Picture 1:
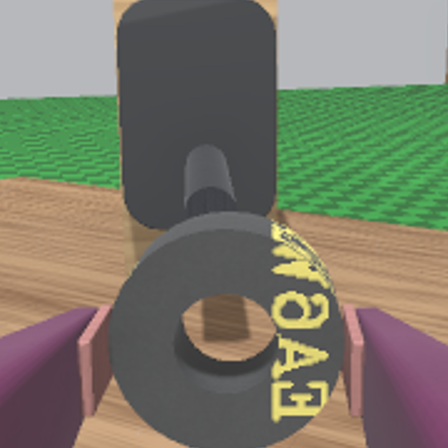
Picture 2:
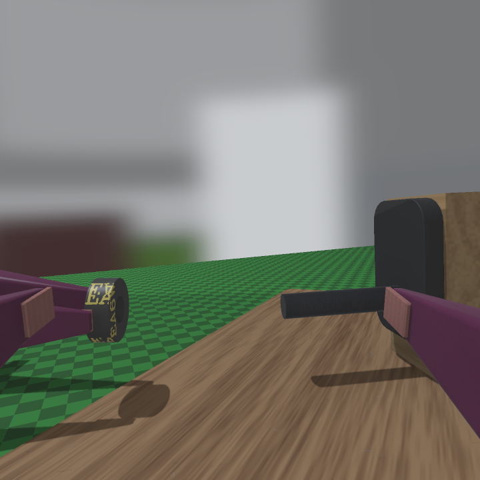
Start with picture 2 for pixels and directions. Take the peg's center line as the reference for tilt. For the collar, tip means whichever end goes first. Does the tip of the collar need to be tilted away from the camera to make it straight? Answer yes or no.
yes
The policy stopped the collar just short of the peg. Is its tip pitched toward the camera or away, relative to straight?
Its tip is pitched toward the camera.
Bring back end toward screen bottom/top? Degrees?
Toward screen bottom, 3°
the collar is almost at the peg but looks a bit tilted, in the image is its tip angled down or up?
its tip is angled down.
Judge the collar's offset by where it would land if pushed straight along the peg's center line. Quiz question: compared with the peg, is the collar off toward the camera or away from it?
Toward it
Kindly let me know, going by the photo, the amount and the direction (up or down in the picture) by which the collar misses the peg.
Up, 4.7 mm
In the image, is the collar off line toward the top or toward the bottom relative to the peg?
Toward the top
